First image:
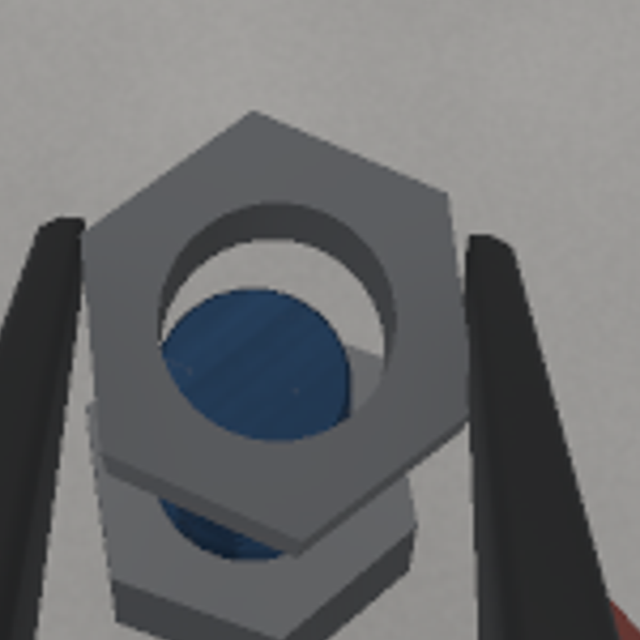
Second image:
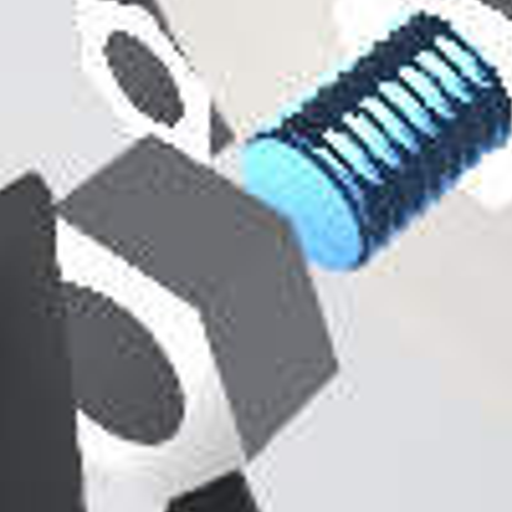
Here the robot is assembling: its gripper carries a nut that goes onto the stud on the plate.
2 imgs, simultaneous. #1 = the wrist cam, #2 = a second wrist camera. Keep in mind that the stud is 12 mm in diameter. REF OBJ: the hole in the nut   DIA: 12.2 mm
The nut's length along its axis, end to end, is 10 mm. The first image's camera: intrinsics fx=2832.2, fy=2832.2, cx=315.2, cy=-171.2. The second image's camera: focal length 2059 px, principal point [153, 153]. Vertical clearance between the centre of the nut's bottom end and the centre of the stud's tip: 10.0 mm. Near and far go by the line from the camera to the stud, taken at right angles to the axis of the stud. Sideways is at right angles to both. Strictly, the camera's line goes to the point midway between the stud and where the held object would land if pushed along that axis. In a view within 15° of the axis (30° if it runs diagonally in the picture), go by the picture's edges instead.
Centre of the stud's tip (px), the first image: [252, 379]
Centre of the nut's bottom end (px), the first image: [272, 351]
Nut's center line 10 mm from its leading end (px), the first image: [277, 321]
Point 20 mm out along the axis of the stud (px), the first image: [256, 244]
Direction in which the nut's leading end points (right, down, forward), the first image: [-0.04, 0.33, 0.94]
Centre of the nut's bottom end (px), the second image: [203, 275]
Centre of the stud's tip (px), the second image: [300, 205]
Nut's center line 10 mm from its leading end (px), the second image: [107, 362]
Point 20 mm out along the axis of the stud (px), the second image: [88, 382]
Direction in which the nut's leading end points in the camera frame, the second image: [0.61, -0.51, 0.61]
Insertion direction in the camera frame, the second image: [0.71, -0.56, 0.44]
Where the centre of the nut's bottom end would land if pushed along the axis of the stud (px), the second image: [306, 189]
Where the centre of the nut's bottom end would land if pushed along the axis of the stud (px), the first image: [269, 412]
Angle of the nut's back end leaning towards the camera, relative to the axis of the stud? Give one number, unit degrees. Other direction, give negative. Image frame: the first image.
12
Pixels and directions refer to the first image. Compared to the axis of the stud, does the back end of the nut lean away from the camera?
No
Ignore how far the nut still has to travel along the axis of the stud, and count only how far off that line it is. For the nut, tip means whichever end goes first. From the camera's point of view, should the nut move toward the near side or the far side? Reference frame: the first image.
Toward the far side.
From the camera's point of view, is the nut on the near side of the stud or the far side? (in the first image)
The near side.
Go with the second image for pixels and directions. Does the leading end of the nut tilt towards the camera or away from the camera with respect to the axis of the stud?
Away
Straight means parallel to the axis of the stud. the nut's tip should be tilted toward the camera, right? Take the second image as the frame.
yes
